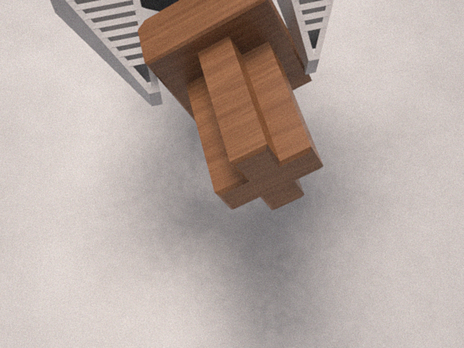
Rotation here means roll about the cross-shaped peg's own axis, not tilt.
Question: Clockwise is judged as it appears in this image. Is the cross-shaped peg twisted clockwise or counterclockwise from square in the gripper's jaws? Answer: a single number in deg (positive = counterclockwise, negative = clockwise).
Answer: 23
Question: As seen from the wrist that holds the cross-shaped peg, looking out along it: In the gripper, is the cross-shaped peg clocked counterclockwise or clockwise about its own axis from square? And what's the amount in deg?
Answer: 23° clockwise
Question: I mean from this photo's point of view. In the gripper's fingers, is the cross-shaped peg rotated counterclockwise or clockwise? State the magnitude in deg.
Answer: 23° counterclockwise
